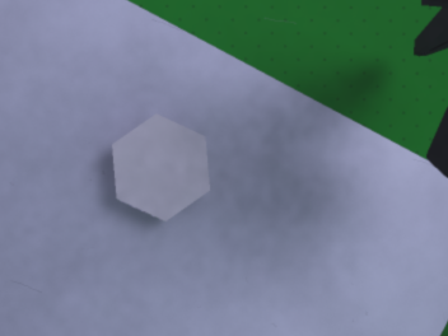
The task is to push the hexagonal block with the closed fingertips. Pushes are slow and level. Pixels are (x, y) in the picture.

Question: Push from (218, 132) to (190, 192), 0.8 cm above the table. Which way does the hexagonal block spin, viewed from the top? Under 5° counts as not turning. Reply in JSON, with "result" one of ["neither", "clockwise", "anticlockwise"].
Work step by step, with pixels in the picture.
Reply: In the picture, it goes mostly down.
The center of mass is at (160, 168).
The push's line passes right of the center of mass.
Pushing down, right of the center of mass, turns it clockwise.
Answer: {"result": "clockwise"}
